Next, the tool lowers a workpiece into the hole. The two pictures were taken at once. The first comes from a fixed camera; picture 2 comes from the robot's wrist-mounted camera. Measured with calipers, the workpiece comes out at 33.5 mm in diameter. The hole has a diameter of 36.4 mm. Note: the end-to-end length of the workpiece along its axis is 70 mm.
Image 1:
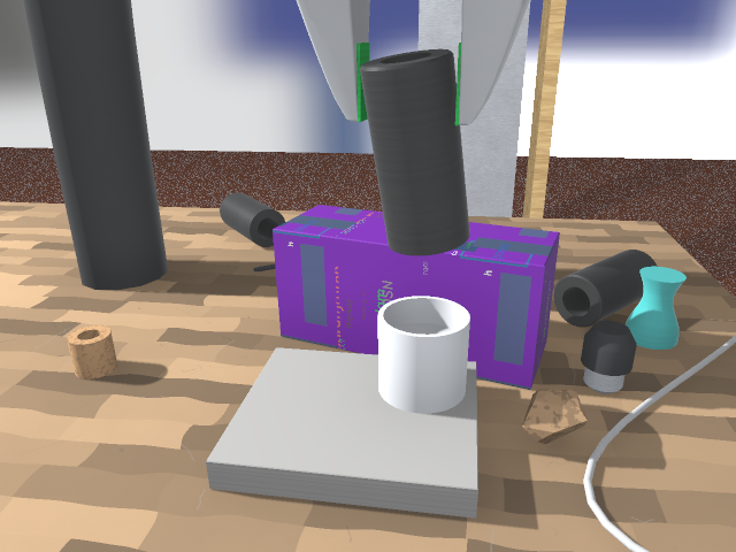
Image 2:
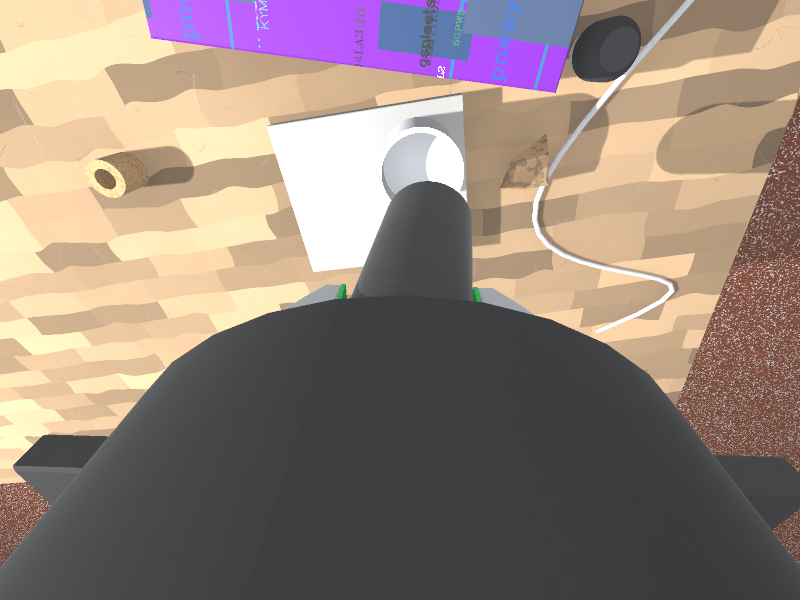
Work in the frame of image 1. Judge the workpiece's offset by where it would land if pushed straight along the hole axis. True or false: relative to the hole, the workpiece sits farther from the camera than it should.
False

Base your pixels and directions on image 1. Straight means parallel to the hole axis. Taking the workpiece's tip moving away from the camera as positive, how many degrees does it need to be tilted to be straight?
-5.0°

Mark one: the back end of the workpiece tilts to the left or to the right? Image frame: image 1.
left

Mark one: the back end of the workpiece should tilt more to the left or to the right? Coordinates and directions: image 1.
right

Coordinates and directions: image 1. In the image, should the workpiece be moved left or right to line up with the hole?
Left

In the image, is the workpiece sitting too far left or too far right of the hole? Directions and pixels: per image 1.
Right

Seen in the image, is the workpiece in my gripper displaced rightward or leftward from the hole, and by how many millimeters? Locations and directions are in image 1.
Rightward, 1.1 mm
